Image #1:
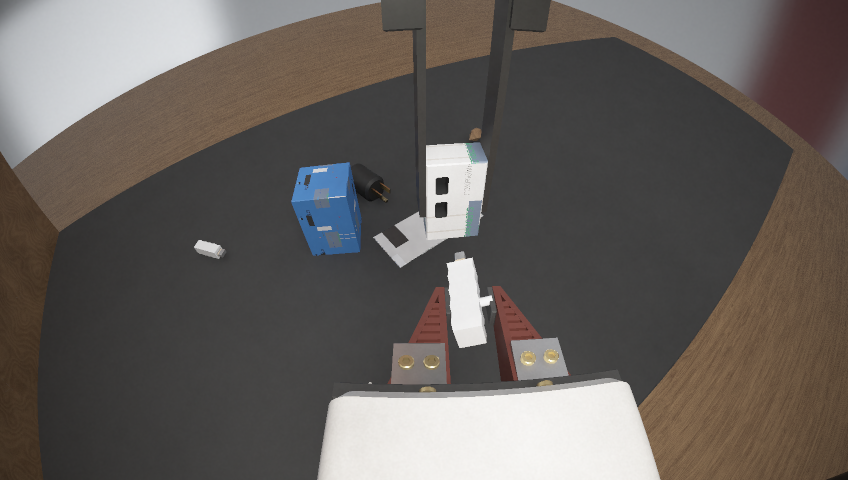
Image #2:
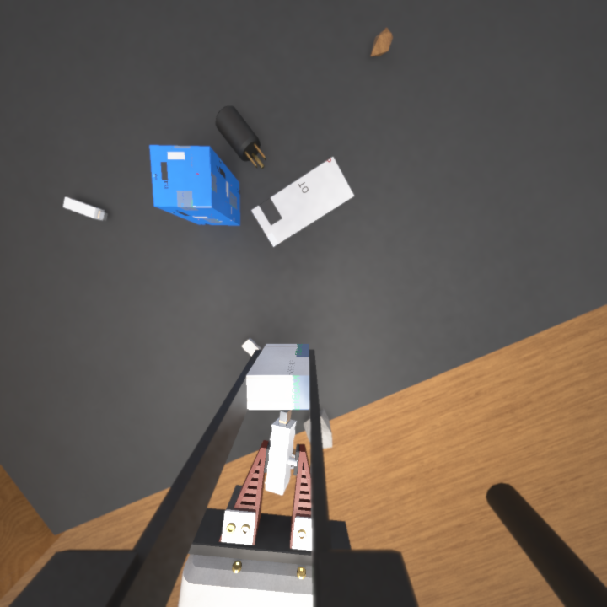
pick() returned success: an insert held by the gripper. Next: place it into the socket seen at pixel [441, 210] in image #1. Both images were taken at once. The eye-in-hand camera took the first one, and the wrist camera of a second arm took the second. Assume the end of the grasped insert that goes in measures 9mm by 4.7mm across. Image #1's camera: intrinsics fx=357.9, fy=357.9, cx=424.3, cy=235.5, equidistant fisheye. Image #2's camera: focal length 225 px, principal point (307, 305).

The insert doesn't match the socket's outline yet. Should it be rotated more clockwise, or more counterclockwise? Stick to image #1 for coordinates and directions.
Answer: It should be rotated more clockwise.
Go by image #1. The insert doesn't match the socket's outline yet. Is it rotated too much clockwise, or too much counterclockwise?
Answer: It's rotated too much counterclockwise.
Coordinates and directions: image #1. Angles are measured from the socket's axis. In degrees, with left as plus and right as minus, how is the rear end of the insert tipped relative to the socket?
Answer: +4°
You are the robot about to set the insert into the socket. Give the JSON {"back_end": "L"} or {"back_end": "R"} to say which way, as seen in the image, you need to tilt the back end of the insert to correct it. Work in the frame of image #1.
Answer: {"back_end": "R"}
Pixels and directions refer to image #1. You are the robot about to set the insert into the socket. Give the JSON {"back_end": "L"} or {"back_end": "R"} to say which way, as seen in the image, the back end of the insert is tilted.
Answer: {"back_end": "L"}
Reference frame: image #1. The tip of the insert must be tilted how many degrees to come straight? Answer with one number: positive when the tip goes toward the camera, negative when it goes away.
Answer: +12°
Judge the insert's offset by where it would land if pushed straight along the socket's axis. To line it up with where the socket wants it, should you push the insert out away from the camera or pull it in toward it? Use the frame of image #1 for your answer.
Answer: Pull in
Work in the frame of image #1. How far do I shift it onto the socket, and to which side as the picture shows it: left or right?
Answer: 4.0 mm to the left
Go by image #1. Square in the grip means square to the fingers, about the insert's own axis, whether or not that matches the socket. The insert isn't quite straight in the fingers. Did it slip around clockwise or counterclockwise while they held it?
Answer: It slipped around counterclockwise, 16 degrees.
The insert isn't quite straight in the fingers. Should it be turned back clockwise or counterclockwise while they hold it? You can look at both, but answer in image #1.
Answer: It should be turned back clockwise, 16 degrees.
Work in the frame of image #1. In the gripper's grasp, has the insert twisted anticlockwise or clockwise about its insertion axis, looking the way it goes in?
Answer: Anticlockwise
